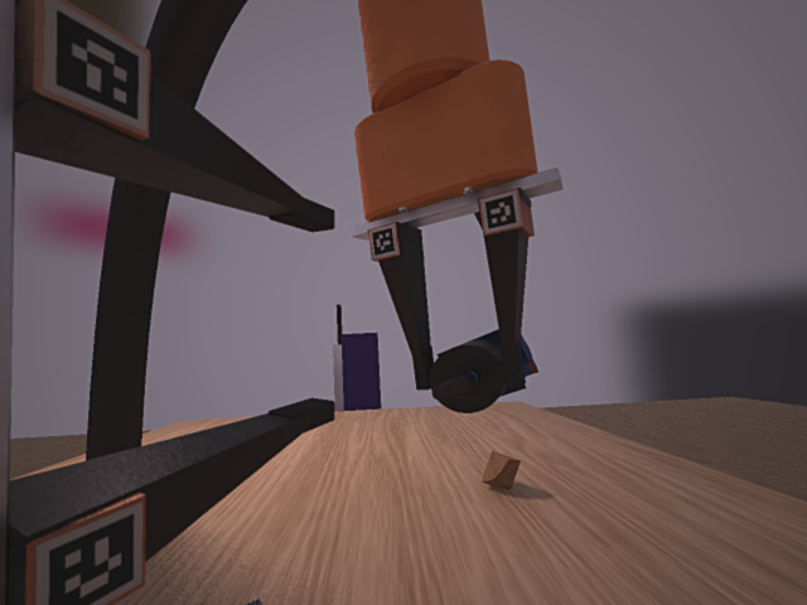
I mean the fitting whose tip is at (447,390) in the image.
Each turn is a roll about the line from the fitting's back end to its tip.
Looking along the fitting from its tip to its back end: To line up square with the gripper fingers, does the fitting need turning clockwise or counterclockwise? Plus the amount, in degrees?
17° clockwise
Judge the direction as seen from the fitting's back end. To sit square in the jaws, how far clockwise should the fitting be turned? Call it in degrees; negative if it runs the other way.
-17
